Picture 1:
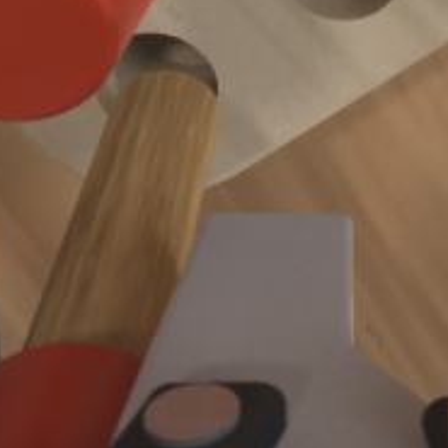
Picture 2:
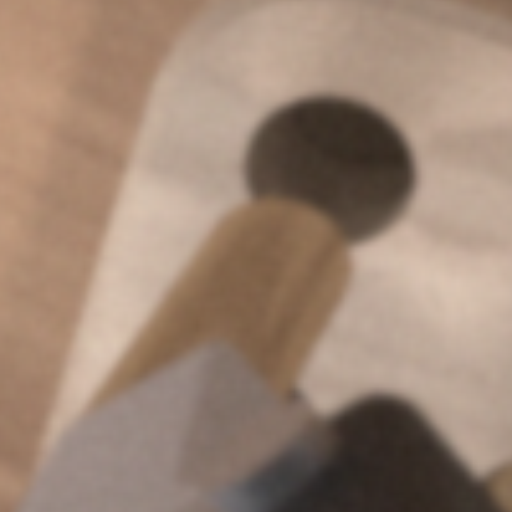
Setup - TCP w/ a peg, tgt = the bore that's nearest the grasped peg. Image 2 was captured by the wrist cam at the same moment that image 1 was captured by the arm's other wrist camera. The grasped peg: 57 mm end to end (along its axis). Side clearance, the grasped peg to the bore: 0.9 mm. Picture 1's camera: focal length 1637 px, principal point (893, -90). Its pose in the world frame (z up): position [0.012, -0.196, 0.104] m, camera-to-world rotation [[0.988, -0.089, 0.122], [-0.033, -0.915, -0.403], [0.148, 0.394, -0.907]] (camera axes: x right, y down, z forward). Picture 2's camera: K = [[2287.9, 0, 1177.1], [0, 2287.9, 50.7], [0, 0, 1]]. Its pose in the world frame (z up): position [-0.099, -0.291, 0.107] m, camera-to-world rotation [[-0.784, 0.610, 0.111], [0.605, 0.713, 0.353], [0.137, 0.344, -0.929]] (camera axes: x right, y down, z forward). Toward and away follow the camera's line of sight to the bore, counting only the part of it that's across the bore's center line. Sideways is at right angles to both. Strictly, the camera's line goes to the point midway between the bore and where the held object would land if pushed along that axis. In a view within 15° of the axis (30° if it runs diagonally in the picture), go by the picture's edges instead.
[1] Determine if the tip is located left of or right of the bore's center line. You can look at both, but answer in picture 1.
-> right

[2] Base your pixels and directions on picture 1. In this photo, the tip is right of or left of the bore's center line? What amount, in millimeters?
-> 1.9 mm right

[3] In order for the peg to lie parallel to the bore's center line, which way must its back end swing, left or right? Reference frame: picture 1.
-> left

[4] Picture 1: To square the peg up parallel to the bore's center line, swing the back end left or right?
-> left

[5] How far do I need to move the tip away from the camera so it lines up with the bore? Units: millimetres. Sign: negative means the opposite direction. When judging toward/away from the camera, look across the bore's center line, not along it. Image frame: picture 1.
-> +2.4

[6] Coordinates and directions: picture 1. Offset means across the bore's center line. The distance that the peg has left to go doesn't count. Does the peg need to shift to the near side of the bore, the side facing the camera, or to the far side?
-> far

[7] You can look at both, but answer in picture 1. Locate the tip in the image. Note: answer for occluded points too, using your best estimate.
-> (168, 110)

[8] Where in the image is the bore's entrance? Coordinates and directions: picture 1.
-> (155, 85)

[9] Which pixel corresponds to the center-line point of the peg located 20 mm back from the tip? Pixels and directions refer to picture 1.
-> (126, 245)

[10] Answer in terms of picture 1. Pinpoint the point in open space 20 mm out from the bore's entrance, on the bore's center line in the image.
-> (88, 210)

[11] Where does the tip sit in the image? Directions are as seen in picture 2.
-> (283, 255)

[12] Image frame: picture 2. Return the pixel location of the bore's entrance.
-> (330, 172)

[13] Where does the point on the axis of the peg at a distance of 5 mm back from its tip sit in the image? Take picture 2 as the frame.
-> (257, 296)

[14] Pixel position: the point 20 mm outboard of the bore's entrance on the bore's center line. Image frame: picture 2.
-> (255, 315)

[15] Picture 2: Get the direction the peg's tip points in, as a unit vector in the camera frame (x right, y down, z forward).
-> [-0.06, -0.39, 0.92]

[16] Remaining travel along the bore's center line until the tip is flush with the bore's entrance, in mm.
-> 6.8 mm

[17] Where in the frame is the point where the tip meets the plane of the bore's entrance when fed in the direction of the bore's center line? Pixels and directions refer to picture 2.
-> (307, 210)

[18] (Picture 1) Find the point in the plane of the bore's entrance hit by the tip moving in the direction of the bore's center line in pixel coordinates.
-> (187, 72)
